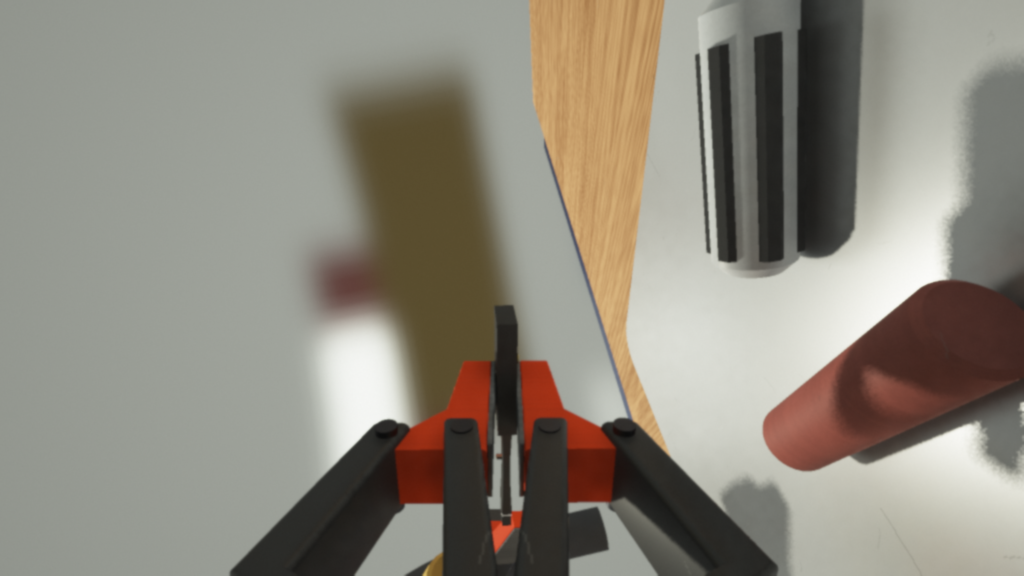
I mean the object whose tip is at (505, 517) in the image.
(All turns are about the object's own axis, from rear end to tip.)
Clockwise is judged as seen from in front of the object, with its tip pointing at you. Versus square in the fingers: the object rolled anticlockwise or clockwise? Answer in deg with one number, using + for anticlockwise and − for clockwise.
-4

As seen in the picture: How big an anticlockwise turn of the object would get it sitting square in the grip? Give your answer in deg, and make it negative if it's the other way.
-4

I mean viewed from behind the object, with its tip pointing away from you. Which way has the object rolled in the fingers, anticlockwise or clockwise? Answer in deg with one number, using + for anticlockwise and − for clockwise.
+4
